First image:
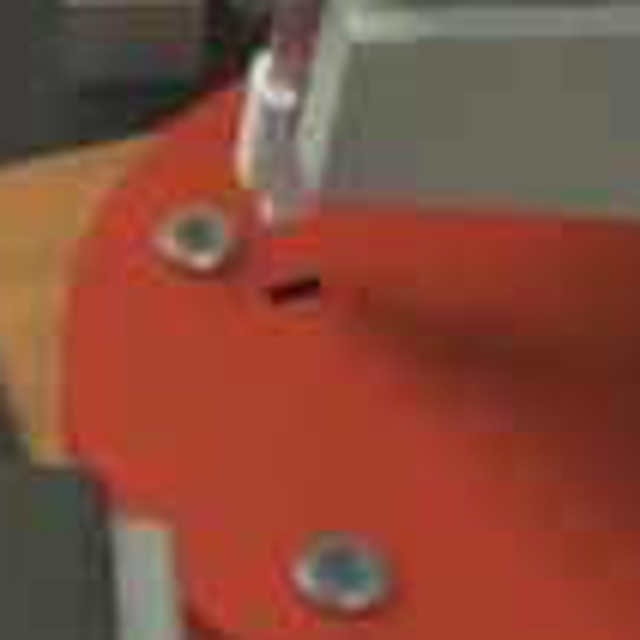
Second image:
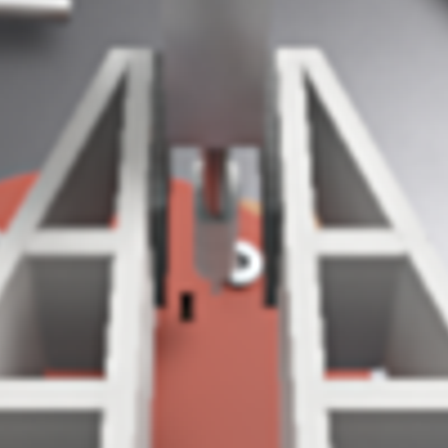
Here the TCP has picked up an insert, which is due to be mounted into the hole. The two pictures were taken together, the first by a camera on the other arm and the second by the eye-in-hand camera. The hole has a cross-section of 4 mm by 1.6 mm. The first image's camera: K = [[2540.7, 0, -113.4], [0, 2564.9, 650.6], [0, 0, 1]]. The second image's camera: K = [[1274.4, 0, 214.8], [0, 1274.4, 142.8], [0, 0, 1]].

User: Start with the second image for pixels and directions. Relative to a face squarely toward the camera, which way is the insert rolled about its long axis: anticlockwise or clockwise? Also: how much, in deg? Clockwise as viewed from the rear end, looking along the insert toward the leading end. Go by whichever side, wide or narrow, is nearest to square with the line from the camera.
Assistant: Can't tell exactly from this view: somewhere between 5.0° clockwise and 33.0° anticlockwise. I'd look again from closer, or from another side.
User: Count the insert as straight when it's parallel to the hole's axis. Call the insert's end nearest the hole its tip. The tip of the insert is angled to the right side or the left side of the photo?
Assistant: It is angled to the right side.
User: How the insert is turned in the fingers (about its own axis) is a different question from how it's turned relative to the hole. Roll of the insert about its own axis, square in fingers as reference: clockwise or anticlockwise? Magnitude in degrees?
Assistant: Hard to tell from this view: probably between 7.0° clockwise and 26.0° anticlockwise. I'd look again from closer, or from another side.
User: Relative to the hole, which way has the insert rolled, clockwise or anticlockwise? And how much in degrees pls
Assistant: Hard to tell from this view: probably between 8.0° clockwise and 26.0° anticlockwise. I'd look again from closer, or from another side.
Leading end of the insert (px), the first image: x=287, y=215
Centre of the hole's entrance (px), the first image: x=295, y=290
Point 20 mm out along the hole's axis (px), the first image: x=330, y=88
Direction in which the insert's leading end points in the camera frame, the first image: [0.02, 0.40, 0.92]
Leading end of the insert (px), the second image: x=215, y=282
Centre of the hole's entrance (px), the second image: x=187, y=306
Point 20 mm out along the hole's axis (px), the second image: x=206, y=203
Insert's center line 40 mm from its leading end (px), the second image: x=215, y=19
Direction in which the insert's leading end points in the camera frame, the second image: [0.00, 0.64, 0.77]
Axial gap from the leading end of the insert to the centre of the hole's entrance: 5.1 mm
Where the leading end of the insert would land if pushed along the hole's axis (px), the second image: x=209, y=306
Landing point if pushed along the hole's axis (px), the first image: x=279, y=263
